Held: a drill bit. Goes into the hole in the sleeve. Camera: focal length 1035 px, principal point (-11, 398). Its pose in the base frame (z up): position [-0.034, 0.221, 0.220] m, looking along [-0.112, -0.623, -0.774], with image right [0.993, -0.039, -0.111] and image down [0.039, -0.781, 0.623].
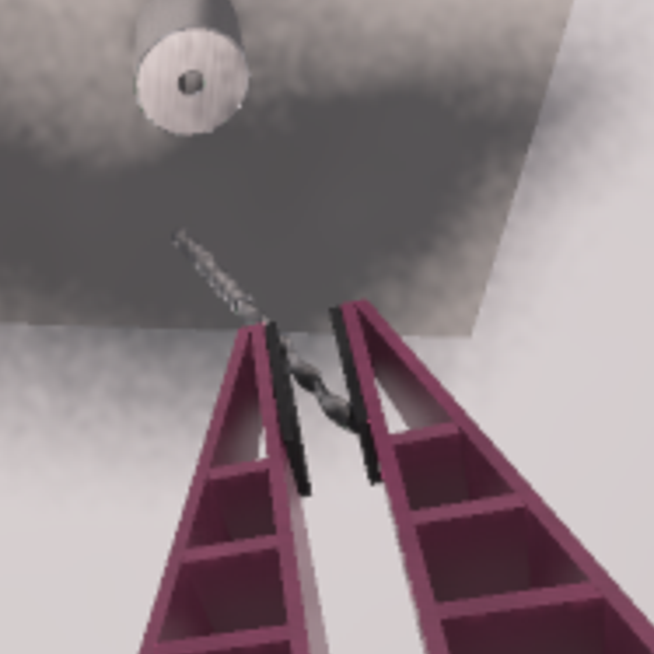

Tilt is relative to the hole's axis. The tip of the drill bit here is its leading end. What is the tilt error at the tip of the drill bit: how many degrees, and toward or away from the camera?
3° away from the camera
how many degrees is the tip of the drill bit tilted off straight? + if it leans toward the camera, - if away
-3°
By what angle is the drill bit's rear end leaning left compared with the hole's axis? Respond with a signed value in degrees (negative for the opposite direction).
-19
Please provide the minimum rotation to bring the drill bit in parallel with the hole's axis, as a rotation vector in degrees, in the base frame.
[6, -19, 0]
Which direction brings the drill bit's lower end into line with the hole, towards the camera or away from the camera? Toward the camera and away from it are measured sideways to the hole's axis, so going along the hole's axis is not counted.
towards
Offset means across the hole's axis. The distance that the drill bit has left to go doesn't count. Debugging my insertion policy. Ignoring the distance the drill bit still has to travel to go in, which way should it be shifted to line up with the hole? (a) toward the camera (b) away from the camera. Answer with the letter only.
a
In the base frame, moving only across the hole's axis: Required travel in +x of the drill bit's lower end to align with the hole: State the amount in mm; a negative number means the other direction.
0
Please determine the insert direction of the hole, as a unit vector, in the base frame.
[0.00, 0.00, -1.00]
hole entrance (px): (191, 83)
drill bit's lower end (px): (179, 235)
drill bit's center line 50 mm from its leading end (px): (328, 398)
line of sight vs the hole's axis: 22 deg
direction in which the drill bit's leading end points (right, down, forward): [-0.21, -0.52, 0.83]
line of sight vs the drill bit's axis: 32 deg
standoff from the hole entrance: 9 mm
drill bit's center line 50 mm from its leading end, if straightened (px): (192, 438)
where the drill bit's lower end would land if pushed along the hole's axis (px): (178, 208)
